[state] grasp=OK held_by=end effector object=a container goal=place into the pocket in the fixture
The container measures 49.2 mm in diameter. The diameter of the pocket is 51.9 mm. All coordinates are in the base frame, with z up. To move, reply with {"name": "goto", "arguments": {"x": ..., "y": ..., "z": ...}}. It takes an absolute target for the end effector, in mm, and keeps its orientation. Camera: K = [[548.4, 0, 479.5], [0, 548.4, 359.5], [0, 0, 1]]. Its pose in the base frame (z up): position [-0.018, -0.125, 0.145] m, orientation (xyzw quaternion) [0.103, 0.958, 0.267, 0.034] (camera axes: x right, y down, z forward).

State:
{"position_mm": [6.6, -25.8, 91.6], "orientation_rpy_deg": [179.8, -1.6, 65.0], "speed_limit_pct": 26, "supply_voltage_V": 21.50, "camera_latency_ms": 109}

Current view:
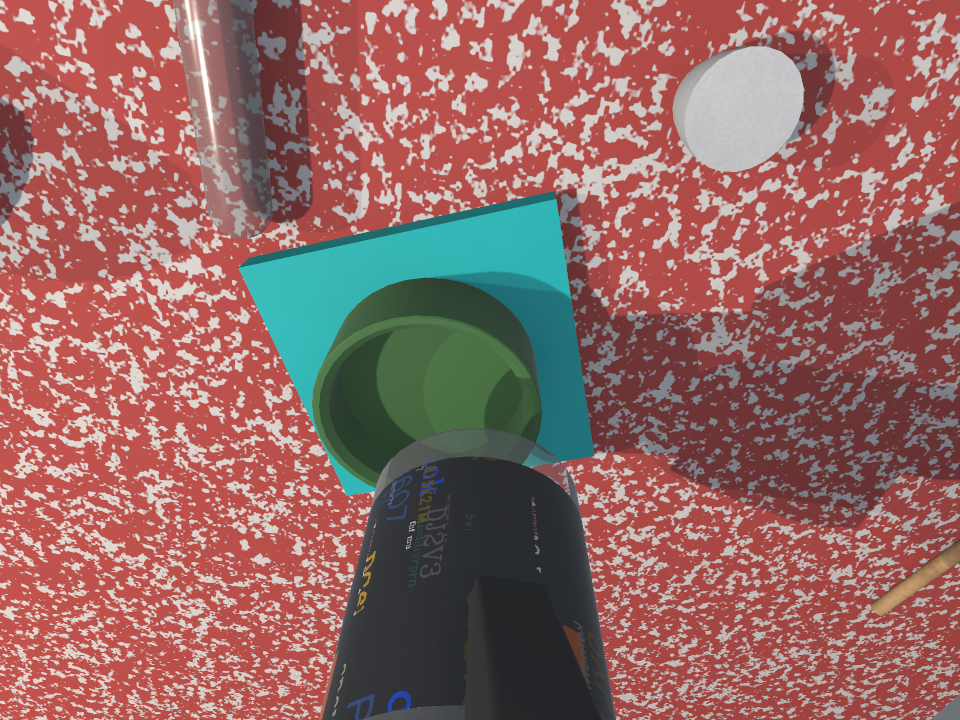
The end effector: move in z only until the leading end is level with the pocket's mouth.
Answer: {"name": "goto", "arguments": {"x": 6.6, "y": -25.8, "z": 75.4}}
